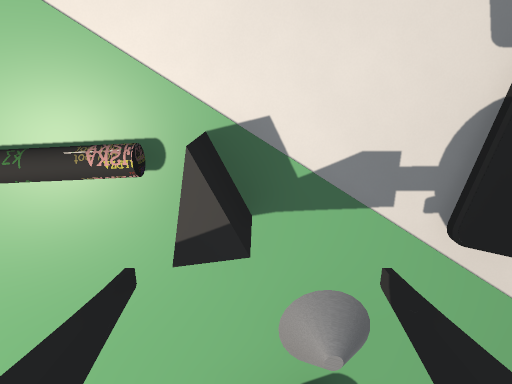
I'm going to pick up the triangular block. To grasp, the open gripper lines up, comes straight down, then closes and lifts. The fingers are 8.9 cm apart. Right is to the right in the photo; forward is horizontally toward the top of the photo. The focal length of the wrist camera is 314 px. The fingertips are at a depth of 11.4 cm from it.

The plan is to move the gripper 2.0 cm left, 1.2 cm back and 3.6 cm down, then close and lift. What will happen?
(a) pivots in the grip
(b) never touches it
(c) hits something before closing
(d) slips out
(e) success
b
